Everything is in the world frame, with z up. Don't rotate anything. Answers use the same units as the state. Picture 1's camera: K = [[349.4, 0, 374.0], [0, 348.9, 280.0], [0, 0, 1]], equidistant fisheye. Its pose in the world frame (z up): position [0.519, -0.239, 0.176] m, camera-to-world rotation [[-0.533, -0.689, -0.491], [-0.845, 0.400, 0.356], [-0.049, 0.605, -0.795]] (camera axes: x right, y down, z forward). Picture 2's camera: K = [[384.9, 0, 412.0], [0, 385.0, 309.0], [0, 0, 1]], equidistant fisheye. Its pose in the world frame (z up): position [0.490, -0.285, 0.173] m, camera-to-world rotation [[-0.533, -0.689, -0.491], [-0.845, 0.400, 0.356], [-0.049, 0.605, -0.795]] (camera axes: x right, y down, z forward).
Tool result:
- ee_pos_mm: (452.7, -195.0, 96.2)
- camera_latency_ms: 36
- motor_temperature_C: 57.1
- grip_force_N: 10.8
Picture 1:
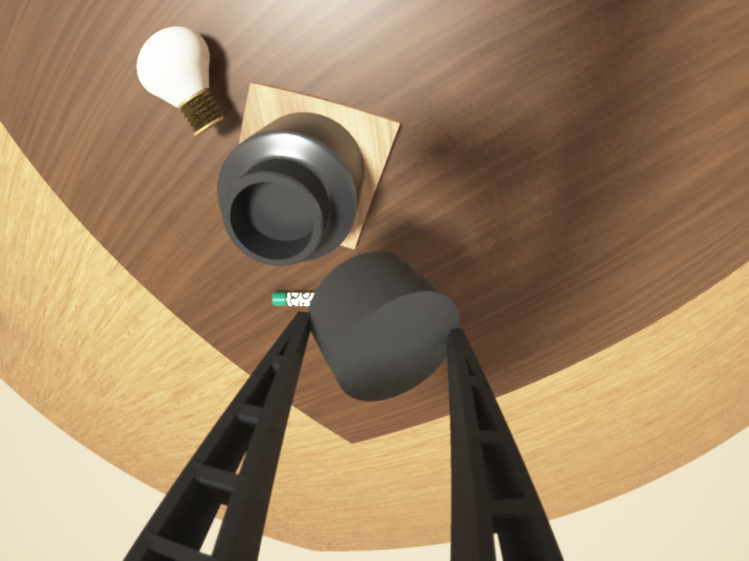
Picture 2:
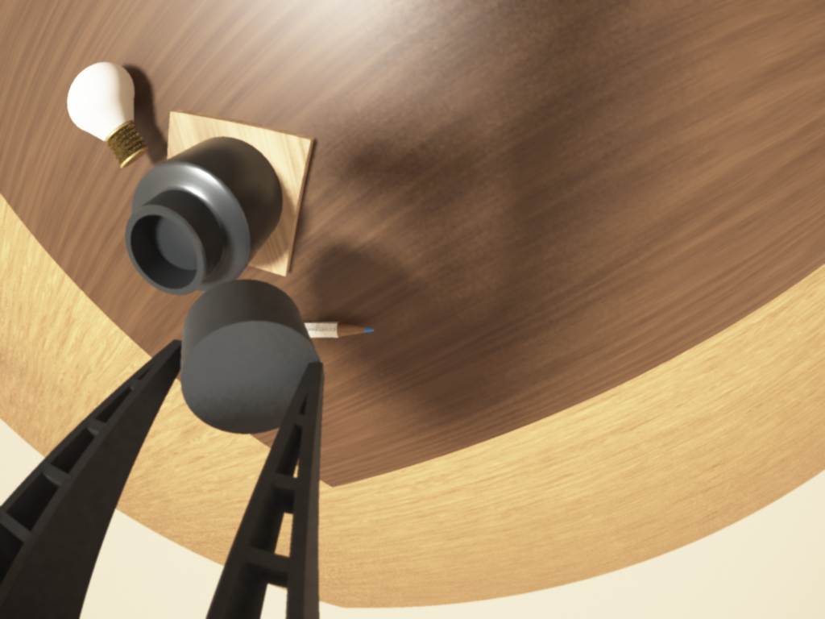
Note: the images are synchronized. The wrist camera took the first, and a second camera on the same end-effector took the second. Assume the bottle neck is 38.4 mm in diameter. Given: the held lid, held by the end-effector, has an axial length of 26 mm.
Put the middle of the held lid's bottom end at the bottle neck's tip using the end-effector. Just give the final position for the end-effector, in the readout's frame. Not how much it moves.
(492.3, -179.1, 82.6)

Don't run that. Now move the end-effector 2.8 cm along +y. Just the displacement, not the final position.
(0.0, 28.0, 0.0)
